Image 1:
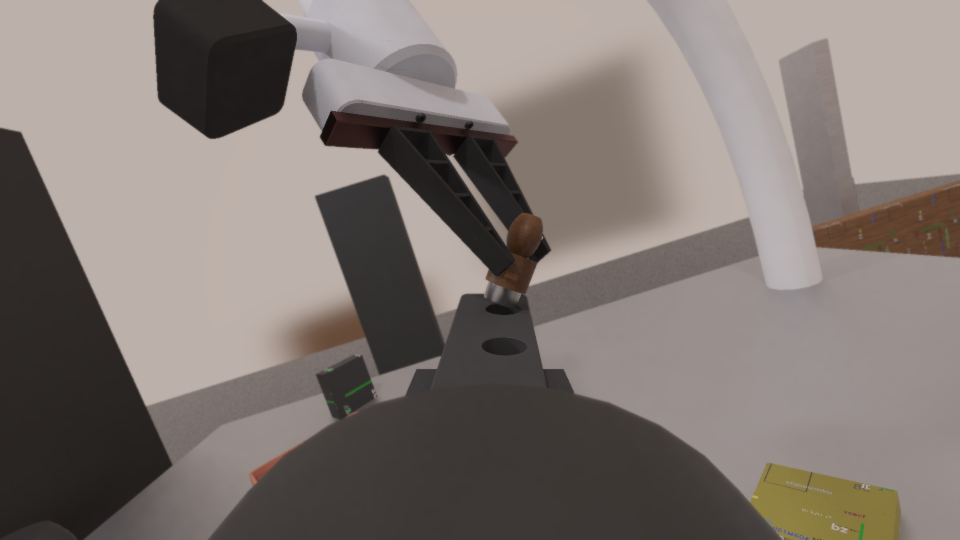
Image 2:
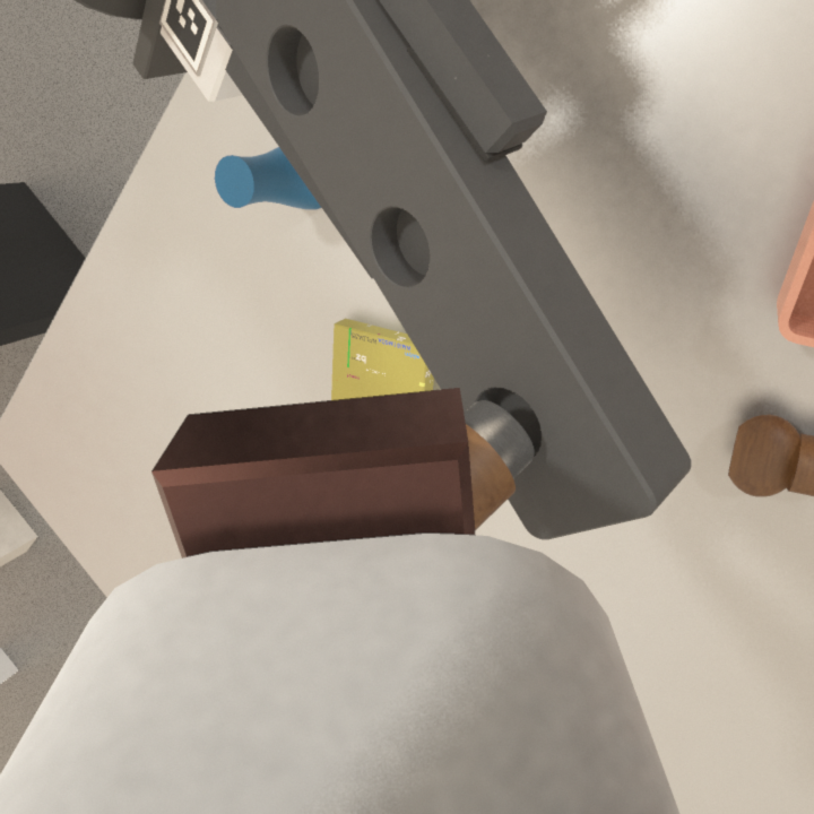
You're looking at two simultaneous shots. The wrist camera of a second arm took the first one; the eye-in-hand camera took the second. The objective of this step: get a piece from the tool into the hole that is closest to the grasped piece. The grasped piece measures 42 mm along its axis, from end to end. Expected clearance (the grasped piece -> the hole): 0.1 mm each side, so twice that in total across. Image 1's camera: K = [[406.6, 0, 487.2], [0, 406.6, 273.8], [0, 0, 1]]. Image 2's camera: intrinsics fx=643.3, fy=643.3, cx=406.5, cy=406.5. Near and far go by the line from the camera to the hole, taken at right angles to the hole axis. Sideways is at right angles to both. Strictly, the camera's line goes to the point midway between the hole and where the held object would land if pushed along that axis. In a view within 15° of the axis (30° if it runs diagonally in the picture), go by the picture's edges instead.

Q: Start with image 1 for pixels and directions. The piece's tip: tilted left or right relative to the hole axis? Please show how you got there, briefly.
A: Tip at [499, 302]
30 mm back along its center line: [522, 241]
If it were straight, that would be at [499, 237]
The difference has a component of 23.0 px right
At about 2.23 px/mm, that's 23.0 / 2.23 = 10.3 mm
Its tail end leans asin(10.3 / 30) = 20° that way, so its tip points left
Answer: Left
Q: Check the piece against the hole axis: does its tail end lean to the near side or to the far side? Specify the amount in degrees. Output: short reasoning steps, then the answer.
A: If it were straight, the piece would be seen about 73° from end-on
It's seen about 83° from end-on
Its tail end leans 83 - 73 = 10° to the far side, so its tip points to the near side
Answer: Far side, 10 degrees
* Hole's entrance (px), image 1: [503, 308]
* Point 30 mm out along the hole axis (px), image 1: [503, 244]
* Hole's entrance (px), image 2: [506, 425]
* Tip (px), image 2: [504, 430]
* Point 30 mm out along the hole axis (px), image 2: [405, 498]
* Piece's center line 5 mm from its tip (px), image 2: [487, 446]
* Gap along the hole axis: 3.0 mm
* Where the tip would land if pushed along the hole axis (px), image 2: [513, 423]
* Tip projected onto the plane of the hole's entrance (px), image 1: [499, 308]
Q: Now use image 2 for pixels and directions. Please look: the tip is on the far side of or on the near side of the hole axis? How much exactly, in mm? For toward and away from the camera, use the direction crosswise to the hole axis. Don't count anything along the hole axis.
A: Near side, 1.8 mm
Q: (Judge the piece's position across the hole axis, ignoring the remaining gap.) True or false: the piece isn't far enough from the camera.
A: True
